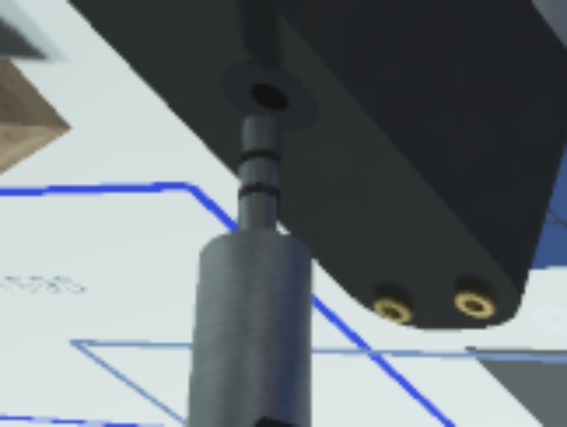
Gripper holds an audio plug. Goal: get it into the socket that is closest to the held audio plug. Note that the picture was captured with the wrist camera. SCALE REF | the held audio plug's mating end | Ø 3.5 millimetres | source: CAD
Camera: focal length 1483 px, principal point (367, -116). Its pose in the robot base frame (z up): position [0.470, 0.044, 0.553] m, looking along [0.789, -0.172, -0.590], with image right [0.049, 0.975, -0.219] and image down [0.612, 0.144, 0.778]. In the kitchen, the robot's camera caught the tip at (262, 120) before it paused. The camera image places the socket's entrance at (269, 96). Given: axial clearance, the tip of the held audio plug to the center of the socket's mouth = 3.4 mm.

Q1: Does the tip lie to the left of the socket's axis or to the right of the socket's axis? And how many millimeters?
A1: right, 0.3 mm
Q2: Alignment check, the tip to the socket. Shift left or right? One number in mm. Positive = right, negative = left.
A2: -0.3
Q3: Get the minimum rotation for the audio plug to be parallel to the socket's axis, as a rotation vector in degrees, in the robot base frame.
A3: [19, 1, 3]
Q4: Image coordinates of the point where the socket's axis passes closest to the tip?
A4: (256, 126)
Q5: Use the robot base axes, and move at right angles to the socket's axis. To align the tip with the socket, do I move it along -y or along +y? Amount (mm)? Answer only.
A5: -y, 0.7 mm
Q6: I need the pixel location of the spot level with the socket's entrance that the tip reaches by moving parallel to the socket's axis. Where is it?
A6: (276, 91)
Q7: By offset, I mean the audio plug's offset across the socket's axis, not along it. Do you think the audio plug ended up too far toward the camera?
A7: Yes
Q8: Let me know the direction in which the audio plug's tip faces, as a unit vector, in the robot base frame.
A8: [0.14, -0.24, -0.96]
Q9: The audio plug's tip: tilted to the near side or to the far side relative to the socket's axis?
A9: far side
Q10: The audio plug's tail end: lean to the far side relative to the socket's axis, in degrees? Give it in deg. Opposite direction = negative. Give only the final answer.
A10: -7
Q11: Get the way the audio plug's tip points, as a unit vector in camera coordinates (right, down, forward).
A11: [-0.01, -0.69, 0.72]
